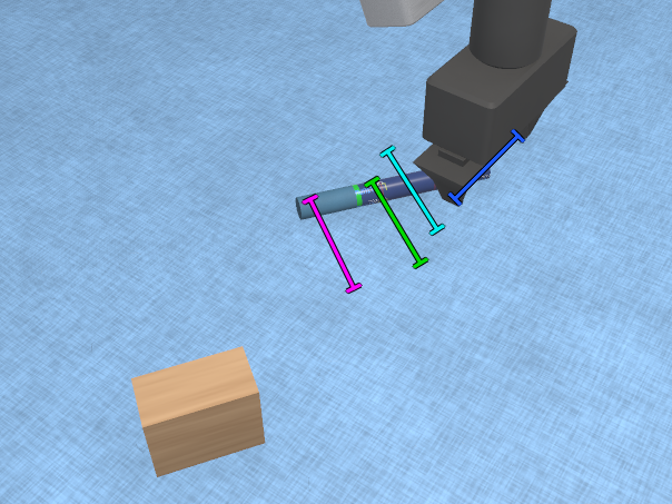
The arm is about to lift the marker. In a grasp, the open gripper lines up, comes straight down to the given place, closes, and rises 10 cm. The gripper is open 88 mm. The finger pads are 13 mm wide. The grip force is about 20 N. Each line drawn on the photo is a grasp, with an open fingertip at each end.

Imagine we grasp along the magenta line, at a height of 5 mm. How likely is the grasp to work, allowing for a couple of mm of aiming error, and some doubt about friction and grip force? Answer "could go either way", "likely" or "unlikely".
likely
